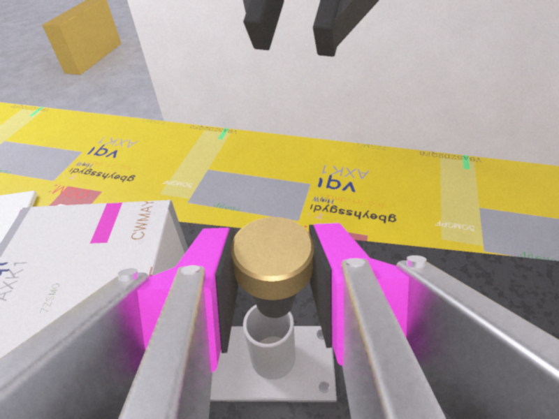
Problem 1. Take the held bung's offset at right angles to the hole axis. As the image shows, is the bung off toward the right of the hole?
Yes

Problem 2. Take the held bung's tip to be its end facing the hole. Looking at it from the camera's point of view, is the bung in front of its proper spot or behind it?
front

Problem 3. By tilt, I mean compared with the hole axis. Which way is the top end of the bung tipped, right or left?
It's tipped right.

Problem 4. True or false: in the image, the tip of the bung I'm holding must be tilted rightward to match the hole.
True
